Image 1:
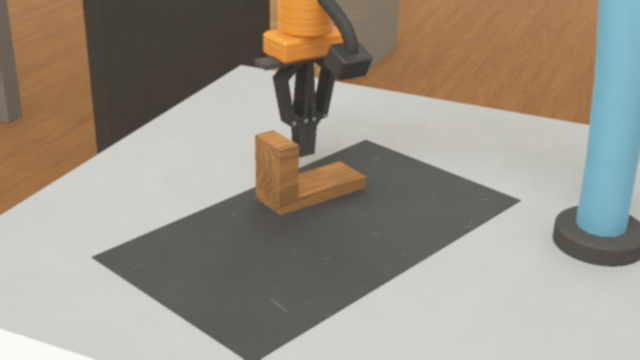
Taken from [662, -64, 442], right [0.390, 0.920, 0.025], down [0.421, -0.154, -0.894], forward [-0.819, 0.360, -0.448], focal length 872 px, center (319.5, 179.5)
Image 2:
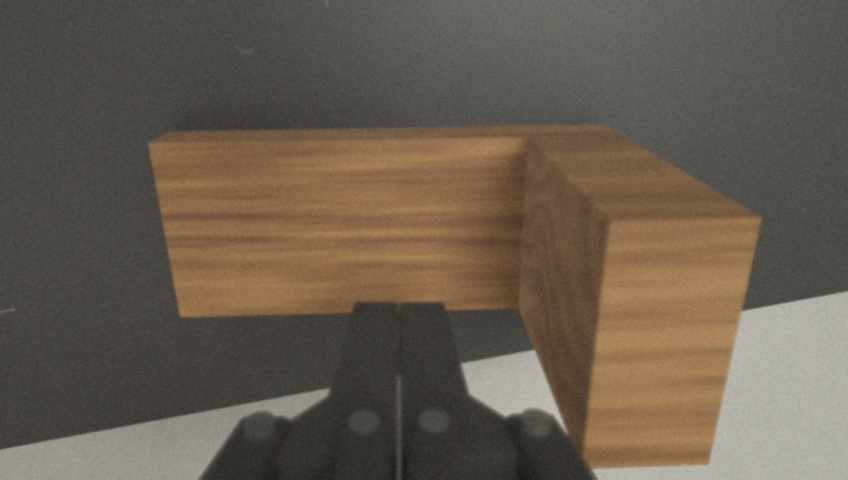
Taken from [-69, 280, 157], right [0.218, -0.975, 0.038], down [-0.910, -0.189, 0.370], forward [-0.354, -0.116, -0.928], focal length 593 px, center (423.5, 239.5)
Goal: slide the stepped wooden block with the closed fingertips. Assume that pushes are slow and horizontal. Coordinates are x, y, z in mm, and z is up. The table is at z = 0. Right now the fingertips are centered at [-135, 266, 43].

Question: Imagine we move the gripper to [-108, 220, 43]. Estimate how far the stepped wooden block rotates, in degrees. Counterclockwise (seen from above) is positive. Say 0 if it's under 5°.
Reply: 9

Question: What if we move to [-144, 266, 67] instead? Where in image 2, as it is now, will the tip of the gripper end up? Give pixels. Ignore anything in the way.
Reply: [389, 441]

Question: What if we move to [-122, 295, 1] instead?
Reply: [304, 196]
